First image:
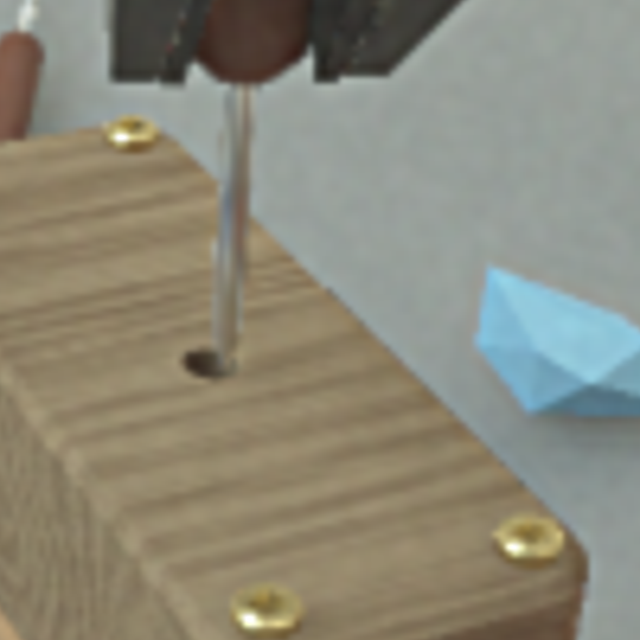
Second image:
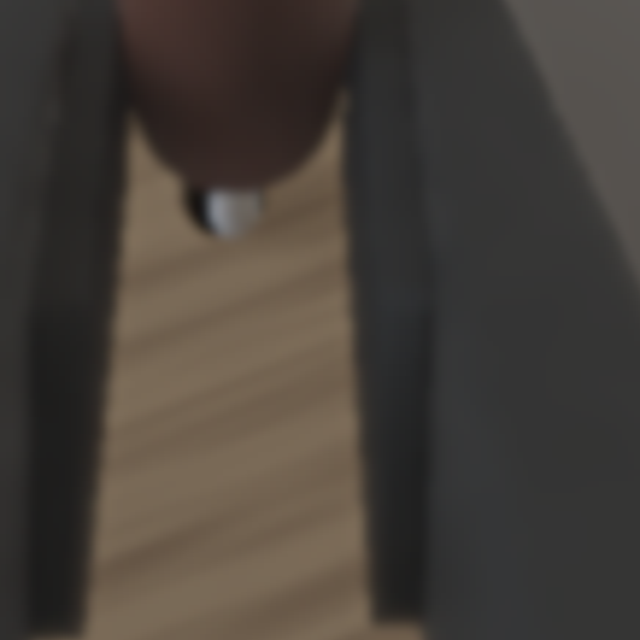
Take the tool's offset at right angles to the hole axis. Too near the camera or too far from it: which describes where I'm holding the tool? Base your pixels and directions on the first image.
Too near the camera.
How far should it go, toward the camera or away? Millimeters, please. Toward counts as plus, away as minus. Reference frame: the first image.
-2 mm
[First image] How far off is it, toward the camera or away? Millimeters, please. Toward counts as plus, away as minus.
+2 mm
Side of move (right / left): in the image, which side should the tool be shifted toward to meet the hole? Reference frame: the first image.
Left
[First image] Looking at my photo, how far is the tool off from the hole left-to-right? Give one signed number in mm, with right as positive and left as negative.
+1 mm
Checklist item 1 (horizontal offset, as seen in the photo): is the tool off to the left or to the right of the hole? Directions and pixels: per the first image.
Right
